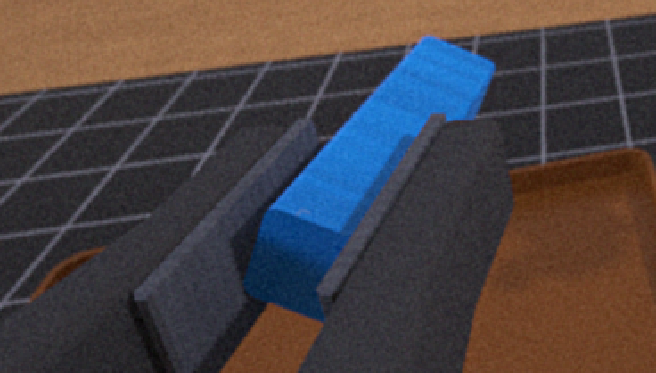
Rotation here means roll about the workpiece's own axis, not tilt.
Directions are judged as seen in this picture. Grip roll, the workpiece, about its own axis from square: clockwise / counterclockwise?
Clockwise
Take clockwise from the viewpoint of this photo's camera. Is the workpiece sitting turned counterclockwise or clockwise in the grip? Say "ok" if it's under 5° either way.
Clockwise
